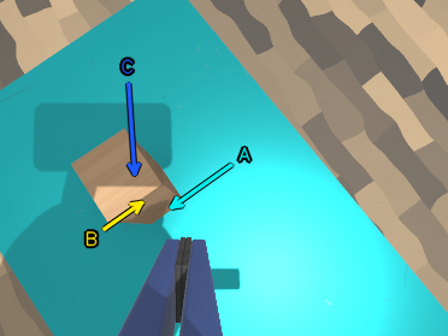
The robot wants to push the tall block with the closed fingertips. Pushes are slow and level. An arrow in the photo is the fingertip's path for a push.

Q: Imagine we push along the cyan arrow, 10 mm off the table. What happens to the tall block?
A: It slides, and turns clockwise by about 45° (seen from above).
